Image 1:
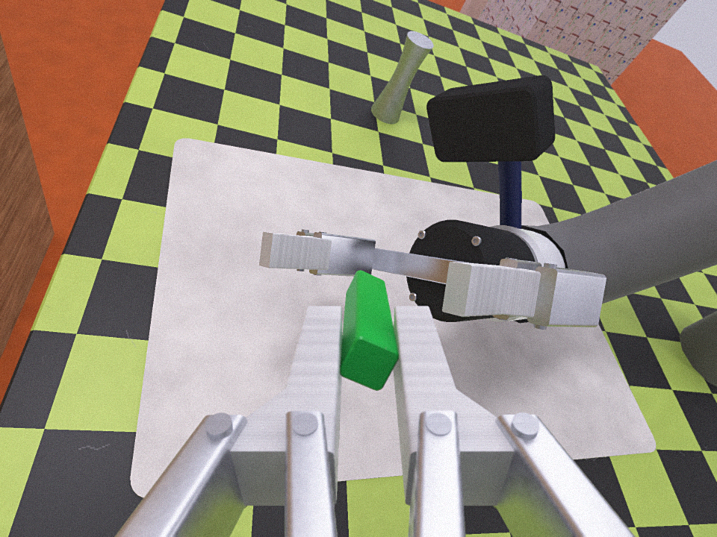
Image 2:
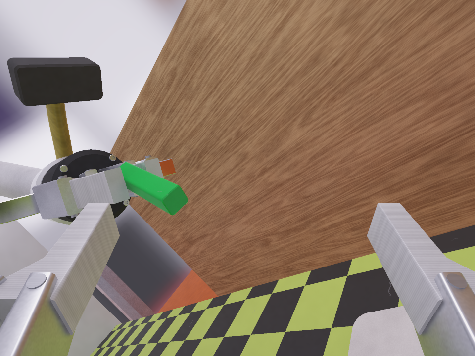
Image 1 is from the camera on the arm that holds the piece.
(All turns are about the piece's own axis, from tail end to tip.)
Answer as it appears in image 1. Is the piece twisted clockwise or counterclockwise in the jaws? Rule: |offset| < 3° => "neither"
Clockwise
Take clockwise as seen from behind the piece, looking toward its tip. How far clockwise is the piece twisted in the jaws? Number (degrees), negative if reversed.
25.2
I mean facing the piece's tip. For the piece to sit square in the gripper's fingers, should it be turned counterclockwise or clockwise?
Clockwise
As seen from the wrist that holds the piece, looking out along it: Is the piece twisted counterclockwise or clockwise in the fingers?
Clockwise
